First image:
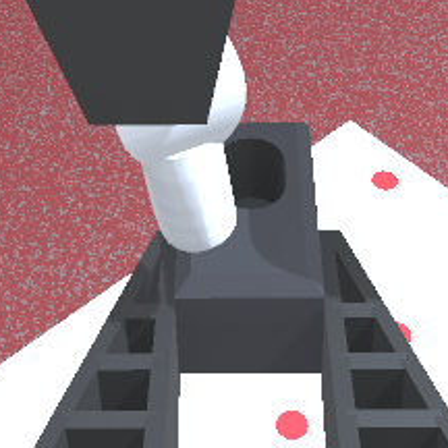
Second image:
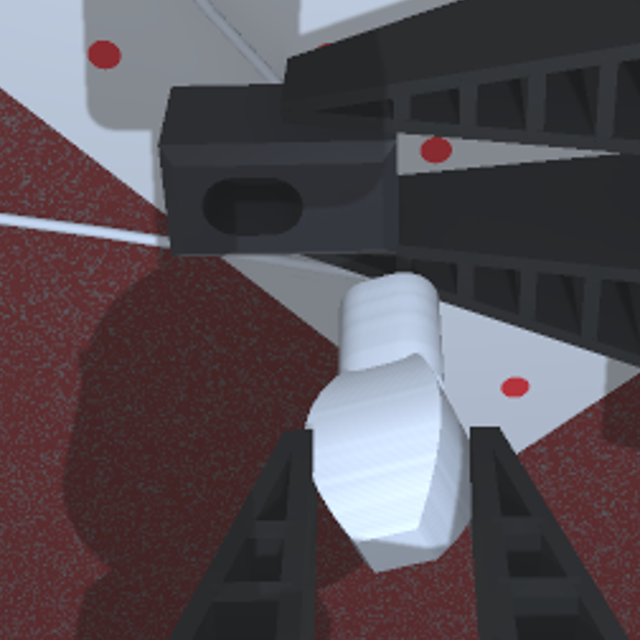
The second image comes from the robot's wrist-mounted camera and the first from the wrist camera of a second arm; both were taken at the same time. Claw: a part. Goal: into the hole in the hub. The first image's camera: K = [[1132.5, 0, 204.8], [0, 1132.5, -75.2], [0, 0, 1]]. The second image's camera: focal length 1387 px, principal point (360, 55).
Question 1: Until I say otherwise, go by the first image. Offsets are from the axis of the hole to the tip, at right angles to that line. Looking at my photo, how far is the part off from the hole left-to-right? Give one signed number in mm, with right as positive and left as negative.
-7.0 mm

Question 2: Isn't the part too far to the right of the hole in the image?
No

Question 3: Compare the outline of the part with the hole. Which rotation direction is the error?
Counterclockwise

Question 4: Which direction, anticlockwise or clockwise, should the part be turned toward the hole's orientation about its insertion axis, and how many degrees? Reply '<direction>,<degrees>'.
clockwise,19

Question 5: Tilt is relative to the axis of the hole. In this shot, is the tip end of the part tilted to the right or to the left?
It's tilted to the right.

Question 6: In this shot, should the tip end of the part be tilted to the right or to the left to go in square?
It should be tilted to the left.

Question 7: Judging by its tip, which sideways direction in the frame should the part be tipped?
Left

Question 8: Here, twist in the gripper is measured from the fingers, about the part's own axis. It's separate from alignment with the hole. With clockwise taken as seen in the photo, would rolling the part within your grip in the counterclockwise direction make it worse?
Yes

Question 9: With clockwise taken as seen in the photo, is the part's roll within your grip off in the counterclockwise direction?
Yes

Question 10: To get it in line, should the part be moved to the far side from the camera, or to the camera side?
To the far side from the camera, 16.8 mm.

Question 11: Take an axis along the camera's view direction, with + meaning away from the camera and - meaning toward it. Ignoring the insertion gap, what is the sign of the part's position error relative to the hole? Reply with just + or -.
-

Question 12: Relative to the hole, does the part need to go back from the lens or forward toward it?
Back from the lens, 16.8 mm.
